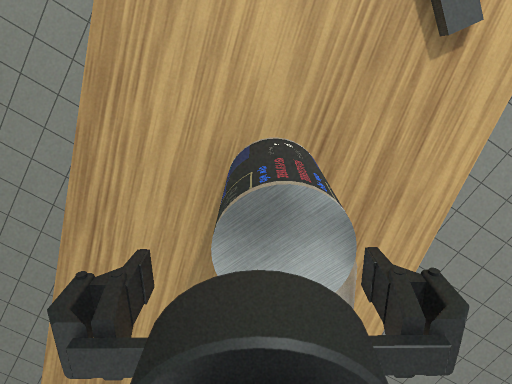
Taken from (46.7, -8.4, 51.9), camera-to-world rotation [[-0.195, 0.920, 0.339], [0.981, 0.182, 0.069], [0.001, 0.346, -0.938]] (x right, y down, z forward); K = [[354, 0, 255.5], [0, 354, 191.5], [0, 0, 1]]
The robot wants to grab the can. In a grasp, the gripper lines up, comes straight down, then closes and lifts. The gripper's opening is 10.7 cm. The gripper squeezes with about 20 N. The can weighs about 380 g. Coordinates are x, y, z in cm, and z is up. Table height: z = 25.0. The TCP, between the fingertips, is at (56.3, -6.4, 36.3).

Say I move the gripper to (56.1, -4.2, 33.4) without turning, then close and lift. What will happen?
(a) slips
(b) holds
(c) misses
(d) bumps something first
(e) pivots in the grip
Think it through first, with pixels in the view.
Open fingertips: (204, 244) and (386, 243)
Their height above the table: 8.4 cm
Way in: clear.
The fingers overlap it by 2.6 cm from their tips.
Width at the pads: 7.3 cm
Once gripped, the pads press on it head-on.
Weight: about 380 g
Center of mass: (277, 210), 0.9 cm horizontally from the middle of where it's gripped
The pads can hold that.
Answer: b

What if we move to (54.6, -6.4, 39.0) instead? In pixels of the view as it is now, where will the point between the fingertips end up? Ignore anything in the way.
(265, 269)

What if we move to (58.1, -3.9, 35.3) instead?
(295, 291)
